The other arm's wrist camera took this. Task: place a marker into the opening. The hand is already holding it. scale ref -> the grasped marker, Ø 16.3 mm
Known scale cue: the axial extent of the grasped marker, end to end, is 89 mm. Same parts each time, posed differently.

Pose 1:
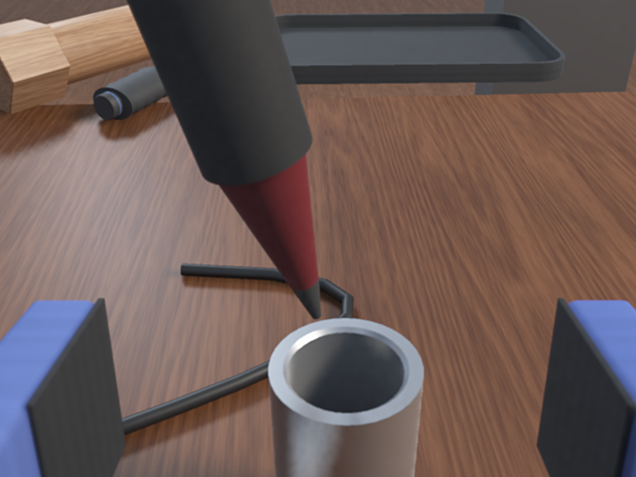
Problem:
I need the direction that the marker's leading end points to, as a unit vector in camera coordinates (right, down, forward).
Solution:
[0.26, 0.78, 0.57]

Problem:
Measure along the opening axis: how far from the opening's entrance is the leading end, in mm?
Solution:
7.2 mm

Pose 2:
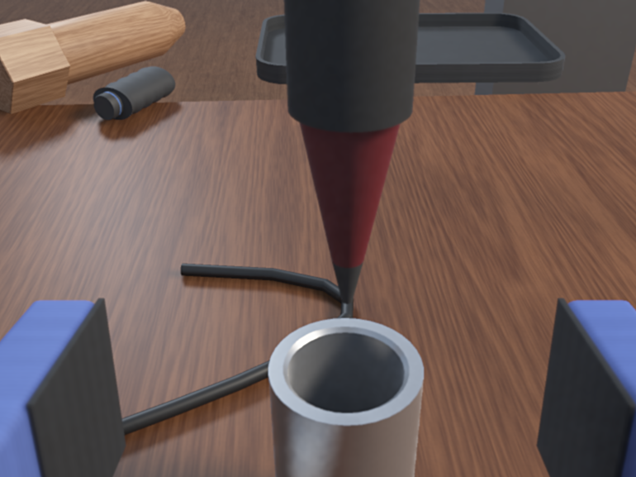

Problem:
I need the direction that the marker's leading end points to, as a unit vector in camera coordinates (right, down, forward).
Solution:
[0.00, 0.85, 0.53]

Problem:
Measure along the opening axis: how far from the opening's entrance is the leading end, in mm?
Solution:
13.6 mm

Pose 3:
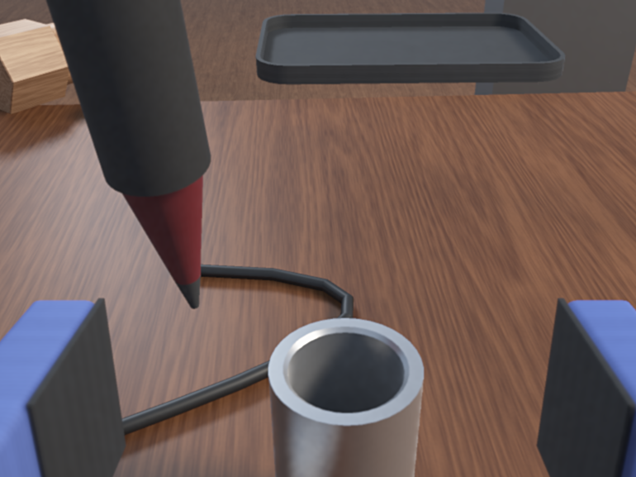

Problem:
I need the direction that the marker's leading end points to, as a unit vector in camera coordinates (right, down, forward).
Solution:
[0.05, 0.75, 0.66]

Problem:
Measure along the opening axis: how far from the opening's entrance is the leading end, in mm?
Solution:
1.1 mm

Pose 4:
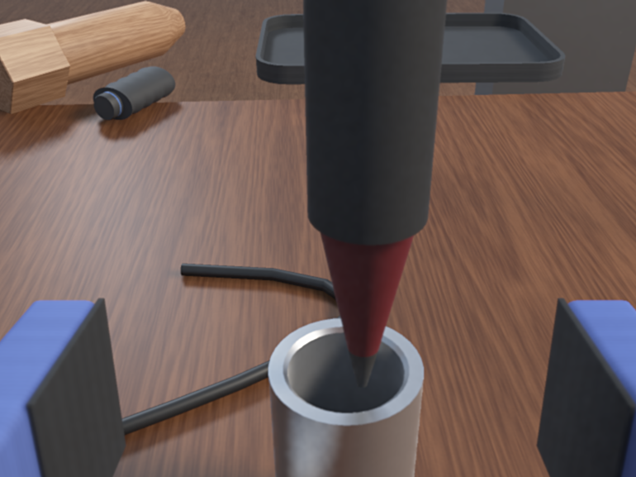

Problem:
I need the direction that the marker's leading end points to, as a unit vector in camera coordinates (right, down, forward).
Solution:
[0.00, 0.85, 0.53]

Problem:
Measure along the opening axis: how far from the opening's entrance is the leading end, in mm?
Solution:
0.3 mm

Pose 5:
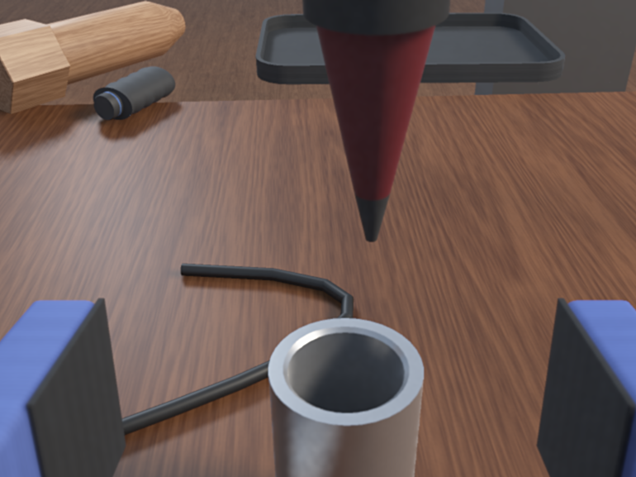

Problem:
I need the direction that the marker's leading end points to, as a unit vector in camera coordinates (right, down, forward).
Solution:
[0.02, 0.81, 0.59]

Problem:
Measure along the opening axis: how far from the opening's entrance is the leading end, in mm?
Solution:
27.5 mm

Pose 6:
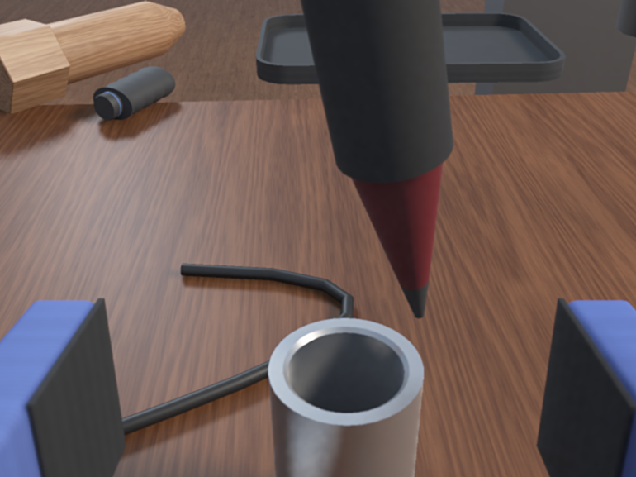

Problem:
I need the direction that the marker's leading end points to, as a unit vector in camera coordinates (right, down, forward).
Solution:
[0.19, 0.78, 0.59]

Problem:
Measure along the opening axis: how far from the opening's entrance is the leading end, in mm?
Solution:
7.8 mm

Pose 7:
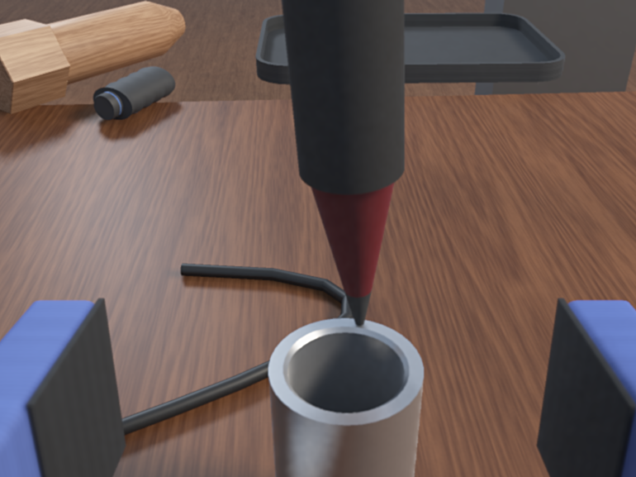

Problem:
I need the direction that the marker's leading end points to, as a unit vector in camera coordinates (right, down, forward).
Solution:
[0.06, 0.83, 0.56]

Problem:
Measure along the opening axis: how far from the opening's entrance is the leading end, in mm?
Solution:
0.2 mm

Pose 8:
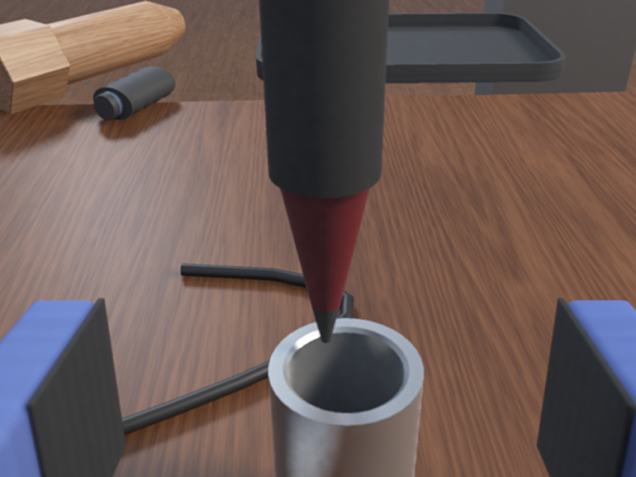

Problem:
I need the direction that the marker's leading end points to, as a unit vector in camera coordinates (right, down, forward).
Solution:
[0.00, 0.85, 0.53]

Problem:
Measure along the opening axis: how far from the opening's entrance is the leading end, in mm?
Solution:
2.6 mm
